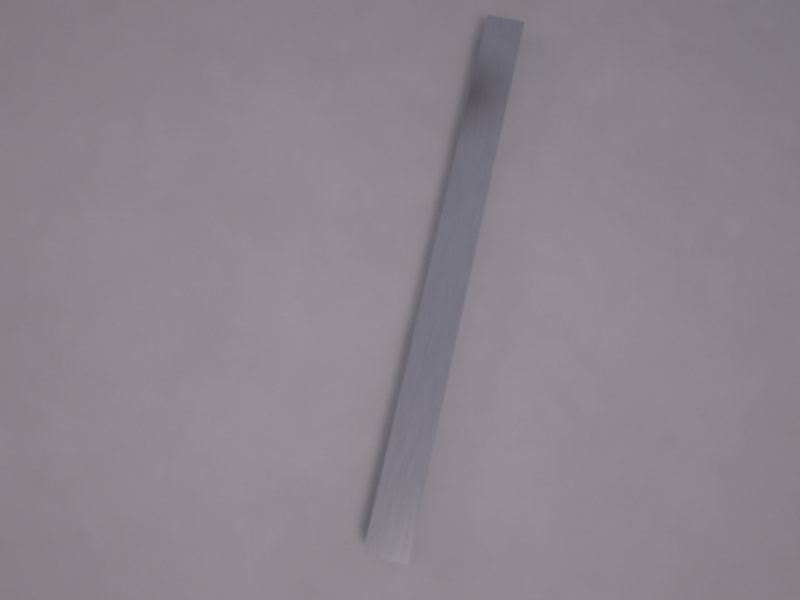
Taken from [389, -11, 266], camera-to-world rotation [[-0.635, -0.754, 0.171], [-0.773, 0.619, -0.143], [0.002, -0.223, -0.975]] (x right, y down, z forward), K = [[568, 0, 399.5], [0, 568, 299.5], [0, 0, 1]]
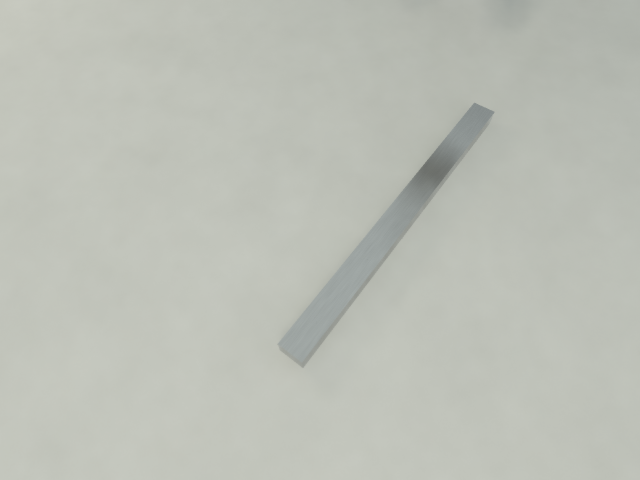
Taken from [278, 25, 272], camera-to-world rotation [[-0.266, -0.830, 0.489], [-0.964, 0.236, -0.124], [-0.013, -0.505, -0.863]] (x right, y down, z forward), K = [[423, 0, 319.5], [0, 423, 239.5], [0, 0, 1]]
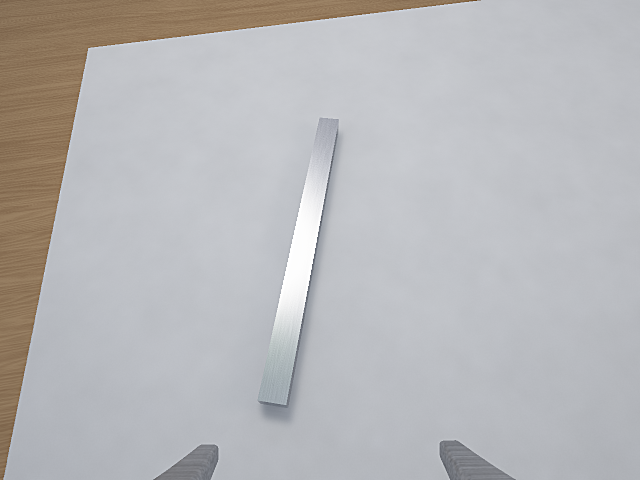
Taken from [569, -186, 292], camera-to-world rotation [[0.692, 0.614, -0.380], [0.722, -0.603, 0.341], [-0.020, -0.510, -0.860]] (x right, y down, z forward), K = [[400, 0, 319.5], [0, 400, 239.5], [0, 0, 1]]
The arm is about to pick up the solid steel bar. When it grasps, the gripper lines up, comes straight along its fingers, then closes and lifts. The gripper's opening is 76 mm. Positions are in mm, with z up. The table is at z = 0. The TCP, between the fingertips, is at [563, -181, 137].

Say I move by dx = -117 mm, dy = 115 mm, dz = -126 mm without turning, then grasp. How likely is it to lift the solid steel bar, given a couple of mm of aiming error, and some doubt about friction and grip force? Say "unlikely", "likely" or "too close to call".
likely

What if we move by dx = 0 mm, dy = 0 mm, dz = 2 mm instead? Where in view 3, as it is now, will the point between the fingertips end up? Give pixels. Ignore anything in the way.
[328, 450]

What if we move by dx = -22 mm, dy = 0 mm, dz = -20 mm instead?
[290, 409]

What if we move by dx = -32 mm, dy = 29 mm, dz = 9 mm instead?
[323, 320]

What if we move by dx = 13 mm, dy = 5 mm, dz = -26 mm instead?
[360, 472]

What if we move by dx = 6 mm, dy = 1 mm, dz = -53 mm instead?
[338, 466]

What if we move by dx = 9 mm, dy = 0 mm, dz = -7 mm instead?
[346, 473]

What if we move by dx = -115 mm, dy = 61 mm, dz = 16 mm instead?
[250, 148]
